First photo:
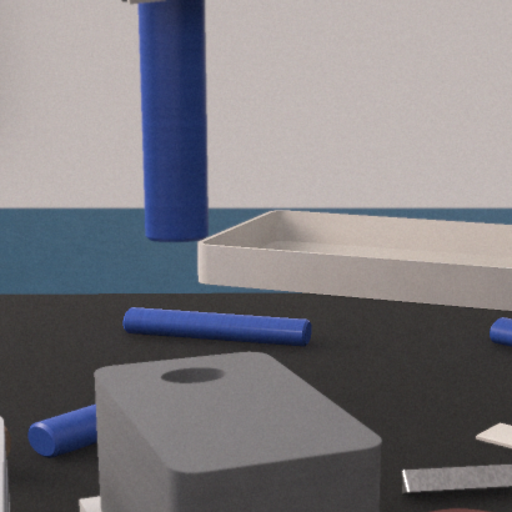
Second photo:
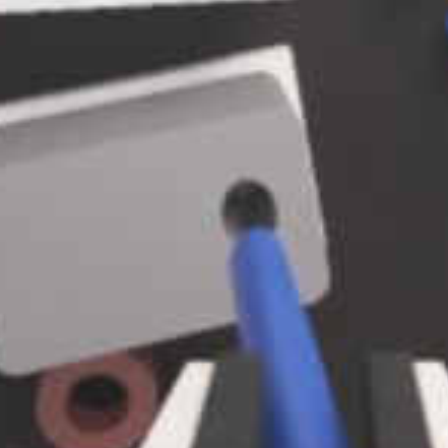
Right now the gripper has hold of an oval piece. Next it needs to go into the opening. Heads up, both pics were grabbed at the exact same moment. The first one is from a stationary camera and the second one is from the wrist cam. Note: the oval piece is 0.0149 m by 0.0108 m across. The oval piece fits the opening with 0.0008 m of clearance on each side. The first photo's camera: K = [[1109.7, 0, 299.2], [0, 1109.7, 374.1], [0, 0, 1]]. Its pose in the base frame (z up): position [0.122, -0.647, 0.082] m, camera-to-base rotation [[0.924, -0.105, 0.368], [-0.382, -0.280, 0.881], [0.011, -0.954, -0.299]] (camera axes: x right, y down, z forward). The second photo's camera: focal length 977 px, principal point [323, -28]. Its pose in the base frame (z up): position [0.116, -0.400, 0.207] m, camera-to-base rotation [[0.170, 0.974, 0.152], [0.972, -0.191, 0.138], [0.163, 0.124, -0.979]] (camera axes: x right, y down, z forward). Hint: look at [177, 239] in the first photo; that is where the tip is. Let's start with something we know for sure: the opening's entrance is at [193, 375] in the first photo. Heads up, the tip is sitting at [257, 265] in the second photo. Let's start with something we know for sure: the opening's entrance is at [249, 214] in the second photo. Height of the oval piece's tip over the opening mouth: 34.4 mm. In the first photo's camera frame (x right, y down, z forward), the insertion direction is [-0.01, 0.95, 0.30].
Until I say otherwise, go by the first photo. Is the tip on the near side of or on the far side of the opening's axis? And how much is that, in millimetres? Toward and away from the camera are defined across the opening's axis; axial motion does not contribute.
2 mm to the near side
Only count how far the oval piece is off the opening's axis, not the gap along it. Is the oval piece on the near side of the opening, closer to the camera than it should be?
Yes
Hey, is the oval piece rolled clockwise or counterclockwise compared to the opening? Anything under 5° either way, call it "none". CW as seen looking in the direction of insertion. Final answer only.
Clockwise
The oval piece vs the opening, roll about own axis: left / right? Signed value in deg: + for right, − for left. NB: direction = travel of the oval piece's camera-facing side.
-10.5
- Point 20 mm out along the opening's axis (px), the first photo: [192, 296]
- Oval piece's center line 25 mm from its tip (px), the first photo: [174, 130]
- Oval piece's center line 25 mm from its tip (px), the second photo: [273, 329]
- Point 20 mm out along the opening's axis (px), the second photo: [258, 251]
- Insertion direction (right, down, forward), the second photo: [-0.16, -0.12, 0.98]
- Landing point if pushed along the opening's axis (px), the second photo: [242, 199]
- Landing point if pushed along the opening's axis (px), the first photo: [180, 377]
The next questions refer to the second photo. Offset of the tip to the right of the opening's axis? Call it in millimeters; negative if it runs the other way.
-1
